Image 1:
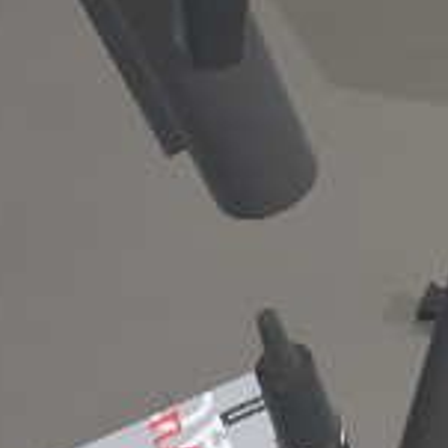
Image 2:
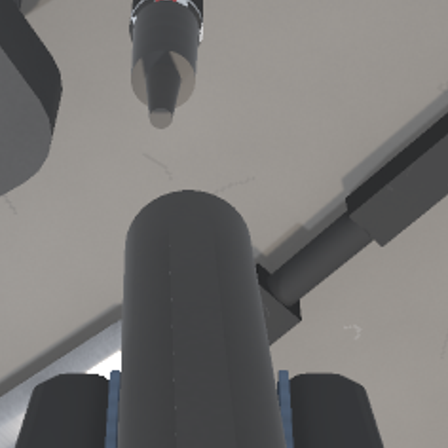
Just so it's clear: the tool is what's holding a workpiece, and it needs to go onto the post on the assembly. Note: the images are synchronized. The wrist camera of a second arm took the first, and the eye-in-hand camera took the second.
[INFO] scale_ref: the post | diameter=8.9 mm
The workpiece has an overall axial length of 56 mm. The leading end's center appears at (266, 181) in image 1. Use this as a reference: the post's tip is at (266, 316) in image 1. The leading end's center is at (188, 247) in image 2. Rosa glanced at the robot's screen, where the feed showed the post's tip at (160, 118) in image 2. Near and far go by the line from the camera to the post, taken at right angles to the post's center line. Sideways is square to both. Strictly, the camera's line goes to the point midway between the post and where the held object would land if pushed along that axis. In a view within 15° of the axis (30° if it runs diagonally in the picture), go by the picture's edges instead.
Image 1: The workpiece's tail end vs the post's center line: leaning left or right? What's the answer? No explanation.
Left

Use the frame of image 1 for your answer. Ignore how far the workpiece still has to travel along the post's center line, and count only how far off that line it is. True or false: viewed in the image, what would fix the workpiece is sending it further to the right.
False

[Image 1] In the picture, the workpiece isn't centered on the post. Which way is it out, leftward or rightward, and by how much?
Rightward, 5.4 mm

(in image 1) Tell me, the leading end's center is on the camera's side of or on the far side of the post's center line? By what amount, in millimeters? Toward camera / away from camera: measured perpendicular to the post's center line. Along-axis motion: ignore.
Far side, 3.7 mm

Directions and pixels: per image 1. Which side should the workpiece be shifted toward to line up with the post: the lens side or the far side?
the lens side

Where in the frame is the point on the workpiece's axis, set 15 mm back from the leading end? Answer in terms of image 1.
(225, 95)

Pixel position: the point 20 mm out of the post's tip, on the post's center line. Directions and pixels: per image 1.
(230, 216)

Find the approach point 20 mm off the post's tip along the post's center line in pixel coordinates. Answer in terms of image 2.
(156, 199)

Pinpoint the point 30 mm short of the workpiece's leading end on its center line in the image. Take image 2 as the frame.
(198, 395)

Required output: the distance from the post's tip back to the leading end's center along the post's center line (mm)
20.2 mm

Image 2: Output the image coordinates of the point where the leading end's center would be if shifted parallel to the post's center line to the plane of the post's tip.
(189, 162)

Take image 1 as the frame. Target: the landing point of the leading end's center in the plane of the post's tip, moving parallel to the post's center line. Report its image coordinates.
(299, 282)
